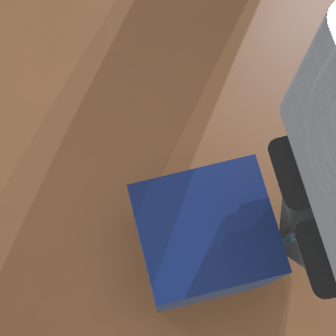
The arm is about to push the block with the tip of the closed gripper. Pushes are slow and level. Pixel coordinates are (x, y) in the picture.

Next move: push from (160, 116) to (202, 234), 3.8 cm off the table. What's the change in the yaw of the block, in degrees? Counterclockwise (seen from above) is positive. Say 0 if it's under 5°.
0

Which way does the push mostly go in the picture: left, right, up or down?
down
